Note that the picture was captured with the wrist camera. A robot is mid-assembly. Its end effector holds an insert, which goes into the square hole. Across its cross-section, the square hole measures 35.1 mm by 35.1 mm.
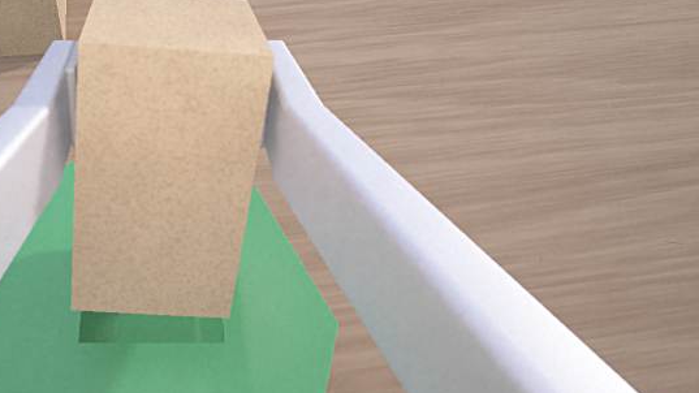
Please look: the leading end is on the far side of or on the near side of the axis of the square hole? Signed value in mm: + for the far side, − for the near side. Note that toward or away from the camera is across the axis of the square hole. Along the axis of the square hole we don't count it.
-1.9
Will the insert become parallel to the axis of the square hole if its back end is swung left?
yes
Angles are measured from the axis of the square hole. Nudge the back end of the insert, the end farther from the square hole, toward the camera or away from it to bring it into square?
Toward the camera
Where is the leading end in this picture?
(151, 257)
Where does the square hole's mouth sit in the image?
(152, 271)
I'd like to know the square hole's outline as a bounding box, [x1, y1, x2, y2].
[77, 211, 224, 342]
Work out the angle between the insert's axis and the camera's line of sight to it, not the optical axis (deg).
47 deg
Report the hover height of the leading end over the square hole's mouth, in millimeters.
12.2 mm
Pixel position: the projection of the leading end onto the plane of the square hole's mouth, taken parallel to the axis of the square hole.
(152, 278)
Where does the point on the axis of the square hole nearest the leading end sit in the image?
(151, 249)
